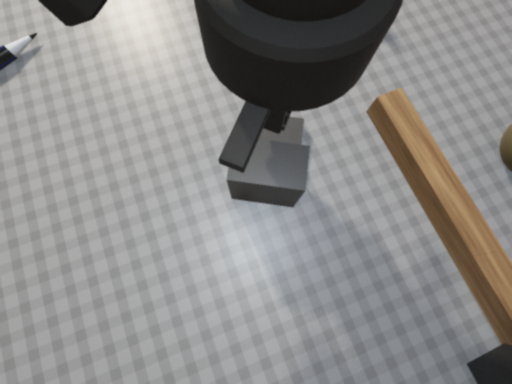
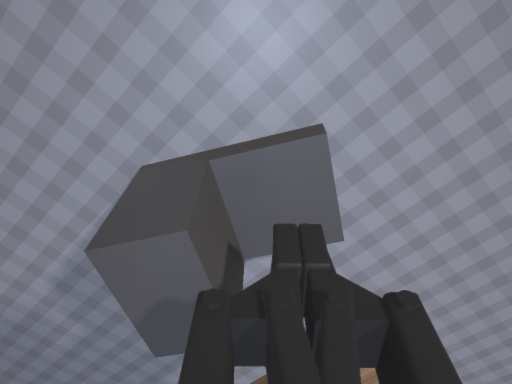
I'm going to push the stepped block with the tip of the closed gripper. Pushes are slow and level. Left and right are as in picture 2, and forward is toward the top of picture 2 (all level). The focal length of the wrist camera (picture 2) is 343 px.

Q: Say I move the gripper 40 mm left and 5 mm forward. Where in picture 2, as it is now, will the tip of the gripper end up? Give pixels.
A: (165, 236)

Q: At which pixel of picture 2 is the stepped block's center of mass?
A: (207, 235)

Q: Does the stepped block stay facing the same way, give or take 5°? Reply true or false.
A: false

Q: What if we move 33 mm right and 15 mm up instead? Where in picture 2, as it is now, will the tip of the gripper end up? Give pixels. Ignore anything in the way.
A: (420, 287)

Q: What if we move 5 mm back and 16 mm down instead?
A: (291, 230)

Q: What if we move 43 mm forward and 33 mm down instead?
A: (295, 83)

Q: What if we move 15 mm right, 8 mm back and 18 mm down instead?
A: (331, 233)

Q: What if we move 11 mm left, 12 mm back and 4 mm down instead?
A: (259, 268)

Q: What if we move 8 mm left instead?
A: (271, 249)

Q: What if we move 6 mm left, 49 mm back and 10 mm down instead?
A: (270, 324)
